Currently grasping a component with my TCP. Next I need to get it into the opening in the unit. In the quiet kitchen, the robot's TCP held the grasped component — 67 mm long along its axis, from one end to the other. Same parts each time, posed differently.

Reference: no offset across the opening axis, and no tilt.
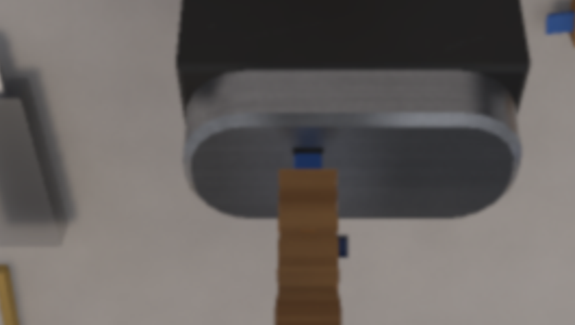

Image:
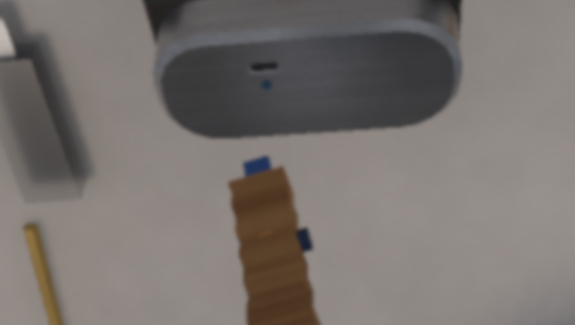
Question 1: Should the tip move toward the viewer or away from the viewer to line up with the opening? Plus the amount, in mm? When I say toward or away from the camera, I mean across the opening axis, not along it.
Away, 3.9 mm

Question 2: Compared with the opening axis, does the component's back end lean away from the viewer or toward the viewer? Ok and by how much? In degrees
Toward, 1.3°

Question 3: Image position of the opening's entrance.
(263, 67)

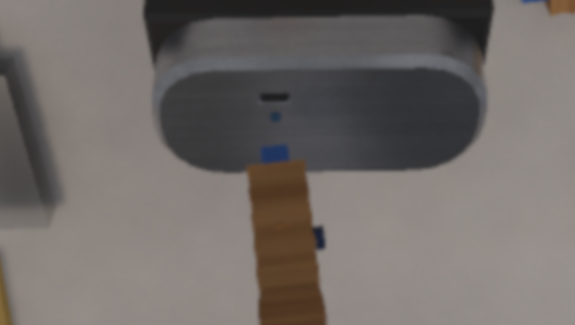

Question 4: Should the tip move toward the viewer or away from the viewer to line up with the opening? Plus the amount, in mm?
Toward, 1.6 mm

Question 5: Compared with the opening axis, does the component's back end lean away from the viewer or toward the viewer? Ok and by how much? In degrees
Away, 5.0°

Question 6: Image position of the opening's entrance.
(274, 98)

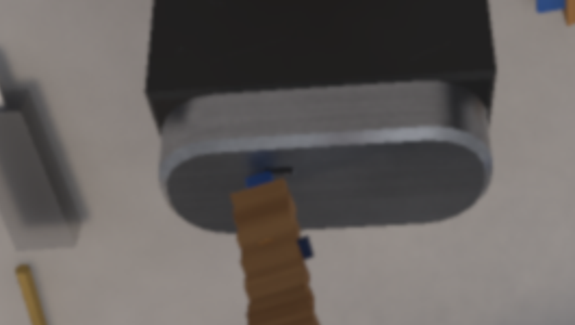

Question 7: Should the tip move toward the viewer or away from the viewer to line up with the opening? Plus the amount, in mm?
Toward, 0.7 mm

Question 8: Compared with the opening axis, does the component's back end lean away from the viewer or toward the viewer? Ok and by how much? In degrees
Toward, 9.6°

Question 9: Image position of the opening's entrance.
(278, 171)

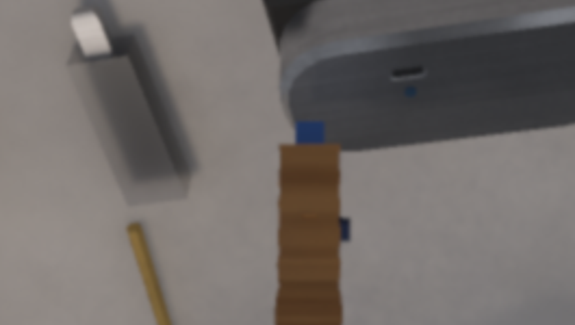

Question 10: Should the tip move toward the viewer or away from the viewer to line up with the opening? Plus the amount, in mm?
Toward, 2.7 mm

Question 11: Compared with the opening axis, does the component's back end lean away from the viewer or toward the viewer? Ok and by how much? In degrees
Away, 7.1°

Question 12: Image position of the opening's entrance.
(407, 73)

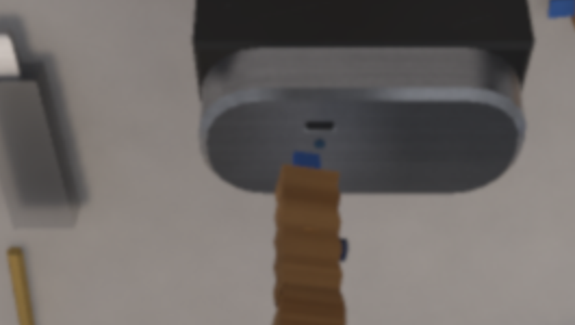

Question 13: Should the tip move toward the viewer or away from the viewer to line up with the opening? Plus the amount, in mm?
Away, 2.6 mm

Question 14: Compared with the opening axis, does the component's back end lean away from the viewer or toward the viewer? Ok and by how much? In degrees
Away, 0.6°

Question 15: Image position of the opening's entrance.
(319, 126)

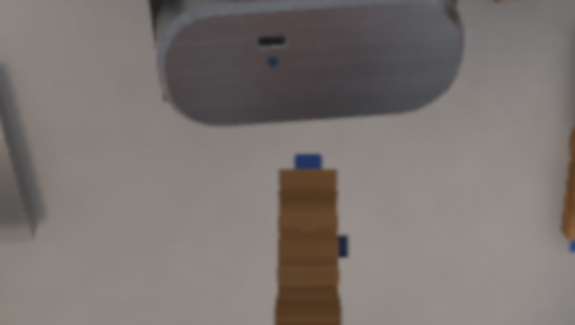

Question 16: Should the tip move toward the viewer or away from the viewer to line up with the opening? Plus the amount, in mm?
Toward, 4.0 mm

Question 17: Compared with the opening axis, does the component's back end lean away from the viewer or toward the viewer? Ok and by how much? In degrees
Away, 8.4°

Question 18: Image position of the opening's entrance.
(272, 42)

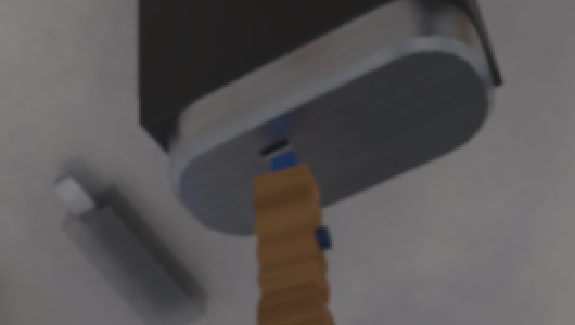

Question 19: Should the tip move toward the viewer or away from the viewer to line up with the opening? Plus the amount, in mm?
Away, 0.2 mm

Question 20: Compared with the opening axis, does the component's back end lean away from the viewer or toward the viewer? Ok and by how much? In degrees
Away, 3.1°

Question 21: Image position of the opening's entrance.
(274, 149)
